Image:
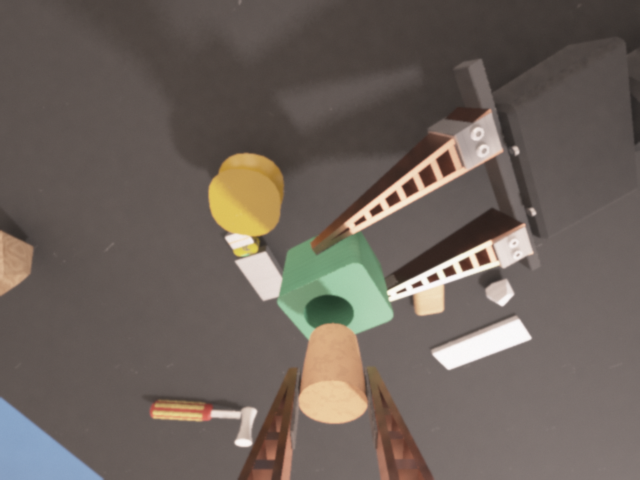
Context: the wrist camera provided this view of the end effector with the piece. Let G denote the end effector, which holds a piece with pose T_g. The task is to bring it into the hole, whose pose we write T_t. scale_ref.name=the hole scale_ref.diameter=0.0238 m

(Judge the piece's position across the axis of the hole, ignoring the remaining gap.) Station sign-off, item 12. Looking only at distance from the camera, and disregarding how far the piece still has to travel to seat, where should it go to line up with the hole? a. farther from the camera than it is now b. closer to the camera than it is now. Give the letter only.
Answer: b

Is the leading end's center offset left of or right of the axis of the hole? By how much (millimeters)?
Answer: 1.8 mm right

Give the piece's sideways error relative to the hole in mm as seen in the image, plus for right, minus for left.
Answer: +1.8 mm
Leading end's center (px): (333, 341)
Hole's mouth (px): (328, 314)
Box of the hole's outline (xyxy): [303, 294, 354, 331]
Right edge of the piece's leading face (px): (356, 341)
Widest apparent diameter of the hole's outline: 50 px
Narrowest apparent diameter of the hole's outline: 37 px
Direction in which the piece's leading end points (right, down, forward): [0.04, -0.49, 0.87]
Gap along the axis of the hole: 12.1 mm
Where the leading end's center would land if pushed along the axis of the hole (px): (332, 320)
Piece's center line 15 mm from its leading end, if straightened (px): (333, 370)
